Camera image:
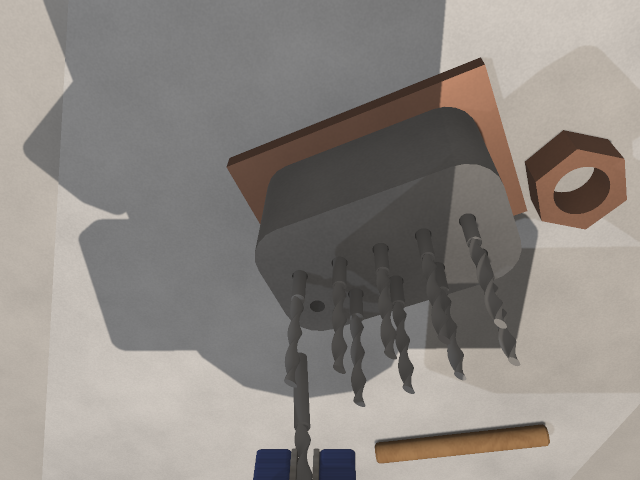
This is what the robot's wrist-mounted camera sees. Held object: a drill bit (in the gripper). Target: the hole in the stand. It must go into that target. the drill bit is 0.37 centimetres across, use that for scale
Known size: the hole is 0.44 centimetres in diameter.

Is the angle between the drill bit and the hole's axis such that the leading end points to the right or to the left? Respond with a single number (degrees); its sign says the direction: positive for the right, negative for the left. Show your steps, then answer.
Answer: Leading end at [299, 356]
30 mm back along its center line: [303, 452]
If it were straight, that would be at [292, 456]
The difference has a component of 10.5 px to the right
At about 4.55 px/mm, that's 10.5 / 4.55 = 2.3 mm
Its back end leans asin(2.3 / 30) = 4° that way, so its leading end points to the left
Answer: -4

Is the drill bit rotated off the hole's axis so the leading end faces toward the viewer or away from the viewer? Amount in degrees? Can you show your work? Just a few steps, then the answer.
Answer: Leading end at [299, 356]
30 mm back along its center line: [303, 452]
If it were straight, that would be at [292, 456]
The difference has a component of 4.0 px toward the viewer
At about 2.8 px/mm, that's 4.0 / 2.8 = 1.4 mm
Its back end leans asin(1.4 / 30) = 3° that way, so its leading end points away from the viewer
Answer: 3 degrees away

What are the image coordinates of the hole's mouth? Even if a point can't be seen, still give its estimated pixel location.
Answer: [317, 306]

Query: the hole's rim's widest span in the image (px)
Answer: 15

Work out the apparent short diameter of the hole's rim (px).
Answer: 11

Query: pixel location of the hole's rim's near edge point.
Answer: [317, 300]

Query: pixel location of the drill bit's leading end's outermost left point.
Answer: [292, 356]

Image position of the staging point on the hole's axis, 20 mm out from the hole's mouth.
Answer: [315, 356]

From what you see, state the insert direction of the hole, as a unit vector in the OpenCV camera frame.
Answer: [0.03, -0.57, 0.82]

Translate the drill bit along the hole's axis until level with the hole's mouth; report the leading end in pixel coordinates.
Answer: [303, 304]
